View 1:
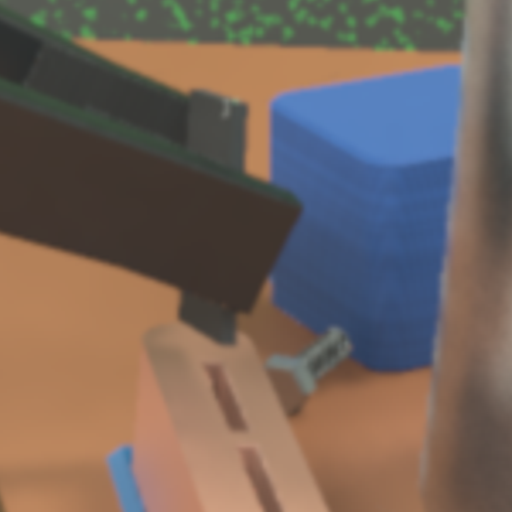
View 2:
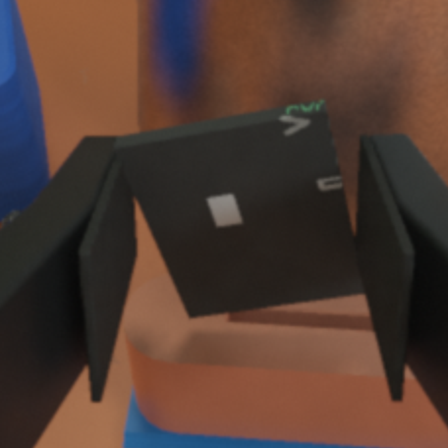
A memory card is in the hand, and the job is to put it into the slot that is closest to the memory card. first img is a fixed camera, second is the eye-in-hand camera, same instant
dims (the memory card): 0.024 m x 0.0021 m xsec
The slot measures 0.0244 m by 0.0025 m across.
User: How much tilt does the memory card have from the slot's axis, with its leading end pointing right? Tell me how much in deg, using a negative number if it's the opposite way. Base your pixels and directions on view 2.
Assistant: +13.0
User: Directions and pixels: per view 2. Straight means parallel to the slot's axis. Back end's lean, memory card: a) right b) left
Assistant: b
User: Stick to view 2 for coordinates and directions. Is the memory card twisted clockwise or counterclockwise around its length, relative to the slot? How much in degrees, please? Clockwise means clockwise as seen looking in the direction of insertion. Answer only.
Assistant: 4.5 degrees counterclockwise
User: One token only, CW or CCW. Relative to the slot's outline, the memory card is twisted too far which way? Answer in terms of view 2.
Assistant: CCW
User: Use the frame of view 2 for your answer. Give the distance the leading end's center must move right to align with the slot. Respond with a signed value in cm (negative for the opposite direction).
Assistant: +0.53
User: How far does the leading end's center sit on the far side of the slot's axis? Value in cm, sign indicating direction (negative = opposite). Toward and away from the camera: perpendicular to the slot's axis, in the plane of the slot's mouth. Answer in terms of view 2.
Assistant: -0.25
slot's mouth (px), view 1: (226, 395)
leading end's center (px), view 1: (206, 333)
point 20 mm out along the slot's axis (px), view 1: (238, 253)
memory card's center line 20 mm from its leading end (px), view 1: (213, 185)
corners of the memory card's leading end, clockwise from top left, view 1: (177, 320), (192, 321), (236, 347), (220, 347)
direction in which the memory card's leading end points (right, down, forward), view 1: [-0.05, 1.00, 0.05]
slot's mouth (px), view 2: (313, 318)
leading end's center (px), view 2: (275, 301)
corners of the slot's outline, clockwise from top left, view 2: (228, 305), (400, 316), (401, 331), (227, 320)
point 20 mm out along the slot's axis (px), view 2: (322, 223)
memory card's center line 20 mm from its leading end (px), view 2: (242, 198)
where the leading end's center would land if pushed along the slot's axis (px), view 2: (274, 330)
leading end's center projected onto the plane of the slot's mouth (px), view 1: (202, 380)
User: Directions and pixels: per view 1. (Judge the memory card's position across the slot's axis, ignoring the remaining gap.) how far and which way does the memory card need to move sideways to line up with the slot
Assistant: 3.4 mm right
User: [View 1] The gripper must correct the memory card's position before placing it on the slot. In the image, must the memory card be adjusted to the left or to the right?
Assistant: To the right
